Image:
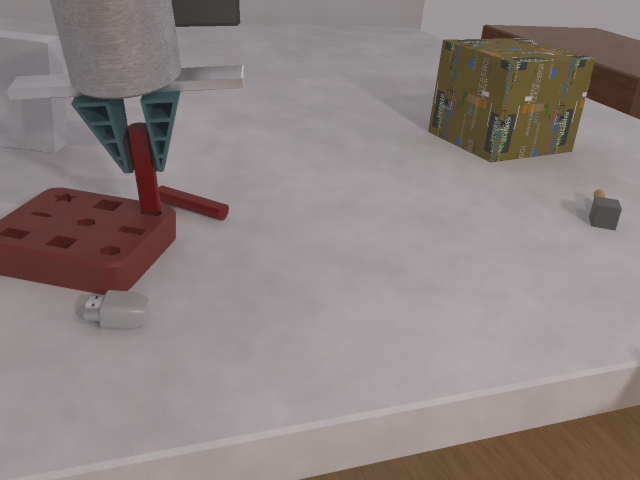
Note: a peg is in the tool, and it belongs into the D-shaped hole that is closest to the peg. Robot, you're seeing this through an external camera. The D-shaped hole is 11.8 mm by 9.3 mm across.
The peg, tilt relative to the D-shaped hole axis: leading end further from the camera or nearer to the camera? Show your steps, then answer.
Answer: If it were straight, the peg would be seen about 66° from end-on
It's seen about 58° from end-on
Its back end leans 66 - 58 = 8° nearer to the camera, so its leading end points further from the camera
So: Further
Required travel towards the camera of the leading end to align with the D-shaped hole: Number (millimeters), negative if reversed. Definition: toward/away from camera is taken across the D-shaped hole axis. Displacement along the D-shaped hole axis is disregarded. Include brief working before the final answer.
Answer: Leading end at (150, 208), D-shaped hole at (151, 212)
Gap along the axis ≈ 2.4 mm
Pushed straight in, it lands at (151, 212)
Its miss has a component of 0.0 px nearer to the camera
Scale that way ≈ 0.71 px/mm
Offset = 0.0 / 0.71 = 0.0 mm
So: 0.0
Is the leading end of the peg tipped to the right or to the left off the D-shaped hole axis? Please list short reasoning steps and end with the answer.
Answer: Leading end at (150, 208)
50 mm back along its center line: (138, 130)
If it were straight, that would be at (150, 124)
The difference has a component of 11.2 px to the left
At about 1.9 px/mm, that's 11.2 / 1.9 = 5.9 mm
Its back end leans asin(5.9 / 50) = 7° that way, so its leading end points to the right
So: Right
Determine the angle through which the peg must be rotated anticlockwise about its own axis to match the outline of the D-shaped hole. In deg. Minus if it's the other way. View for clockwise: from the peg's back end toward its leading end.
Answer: -14
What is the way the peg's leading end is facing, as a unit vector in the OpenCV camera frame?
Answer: [-0.01, 0.81, 0.58]
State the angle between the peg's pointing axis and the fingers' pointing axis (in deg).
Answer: 2
